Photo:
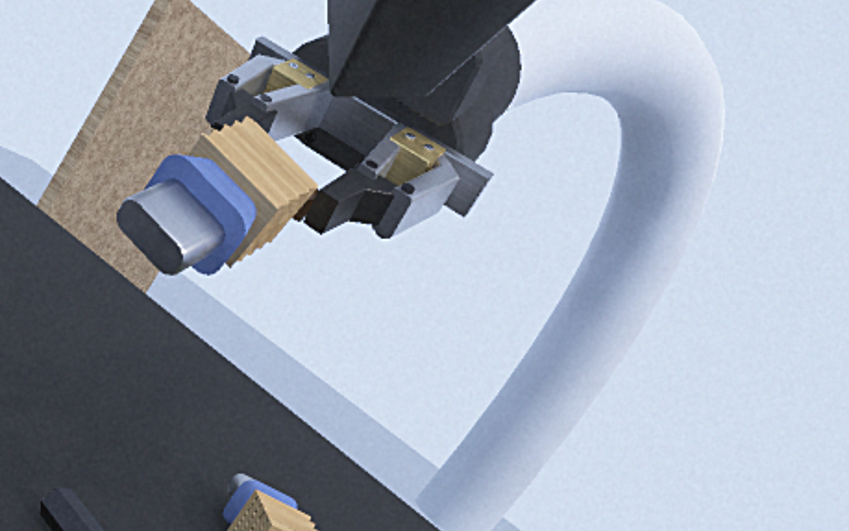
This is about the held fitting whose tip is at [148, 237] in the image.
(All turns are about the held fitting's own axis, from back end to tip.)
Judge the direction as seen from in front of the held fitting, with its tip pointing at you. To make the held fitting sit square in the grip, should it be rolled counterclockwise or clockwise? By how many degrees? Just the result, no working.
12 deg counterclockwise
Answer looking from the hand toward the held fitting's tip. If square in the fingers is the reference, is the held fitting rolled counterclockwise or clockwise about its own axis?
counterclockwise
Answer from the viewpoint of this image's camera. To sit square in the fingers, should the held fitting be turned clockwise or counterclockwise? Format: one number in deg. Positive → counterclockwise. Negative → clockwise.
12
